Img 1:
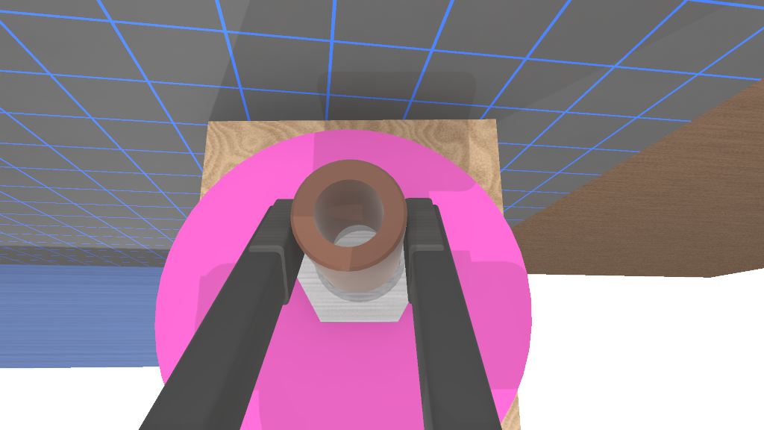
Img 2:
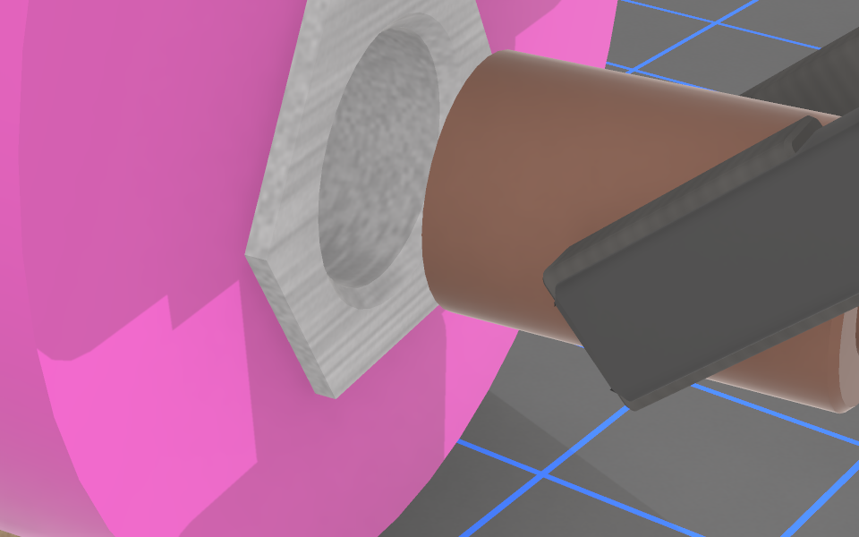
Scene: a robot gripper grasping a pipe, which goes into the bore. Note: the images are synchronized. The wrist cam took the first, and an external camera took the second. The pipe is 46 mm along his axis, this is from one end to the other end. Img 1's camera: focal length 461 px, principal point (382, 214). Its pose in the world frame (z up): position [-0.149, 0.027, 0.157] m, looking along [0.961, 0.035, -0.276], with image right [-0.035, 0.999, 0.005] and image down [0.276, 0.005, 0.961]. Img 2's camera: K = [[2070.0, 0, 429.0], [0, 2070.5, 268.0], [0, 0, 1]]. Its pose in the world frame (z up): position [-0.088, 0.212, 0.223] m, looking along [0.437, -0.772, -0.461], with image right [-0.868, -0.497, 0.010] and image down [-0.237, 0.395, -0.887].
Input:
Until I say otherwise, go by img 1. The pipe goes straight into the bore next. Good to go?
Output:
Yes. It's lined up and straight, so guide it straight in.
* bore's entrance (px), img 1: (360, 255)
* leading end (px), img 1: (358, 249)
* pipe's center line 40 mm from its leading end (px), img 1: (350, 219)
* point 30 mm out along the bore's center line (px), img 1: (355, 237)
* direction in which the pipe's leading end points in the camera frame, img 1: [0.00, 0.28, 0.96]
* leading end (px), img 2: (484, 182)
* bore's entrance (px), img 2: (394, 162)
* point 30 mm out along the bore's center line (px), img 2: (635, 217)
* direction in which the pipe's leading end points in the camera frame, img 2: [-0.89, -0.22, 0.41]
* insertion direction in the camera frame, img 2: [-0.89, -0.22, 0.40]
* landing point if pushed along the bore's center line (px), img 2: (394, 161)
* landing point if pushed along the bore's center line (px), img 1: (360, 255)
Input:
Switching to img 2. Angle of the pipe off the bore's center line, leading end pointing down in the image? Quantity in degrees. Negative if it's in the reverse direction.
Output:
-0.2
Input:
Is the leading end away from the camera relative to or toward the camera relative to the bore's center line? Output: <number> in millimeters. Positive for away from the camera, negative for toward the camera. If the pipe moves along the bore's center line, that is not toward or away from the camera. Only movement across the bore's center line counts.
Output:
0
